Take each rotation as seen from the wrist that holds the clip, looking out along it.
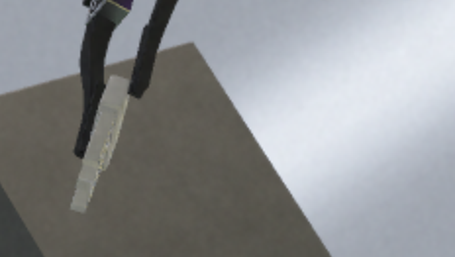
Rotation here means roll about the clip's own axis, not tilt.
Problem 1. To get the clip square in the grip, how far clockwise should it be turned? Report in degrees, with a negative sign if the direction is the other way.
-19
